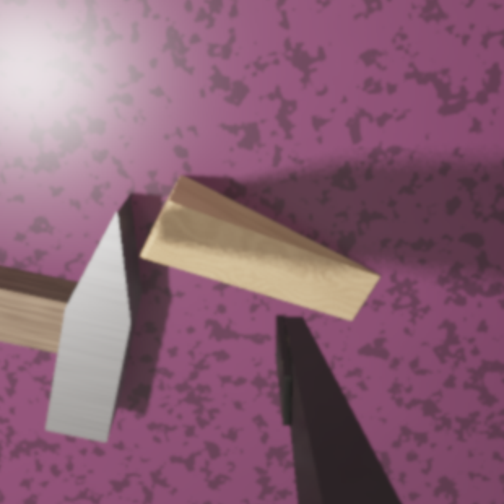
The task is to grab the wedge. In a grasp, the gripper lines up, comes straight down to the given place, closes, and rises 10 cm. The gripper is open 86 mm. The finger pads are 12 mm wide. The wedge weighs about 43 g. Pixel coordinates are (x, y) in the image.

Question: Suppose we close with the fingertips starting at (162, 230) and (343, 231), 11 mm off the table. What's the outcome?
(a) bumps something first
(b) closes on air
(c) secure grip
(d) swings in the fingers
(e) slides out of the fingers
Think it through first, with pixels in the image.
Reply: Way in: a finger hits the wedge at (151, 246).
Answer: a
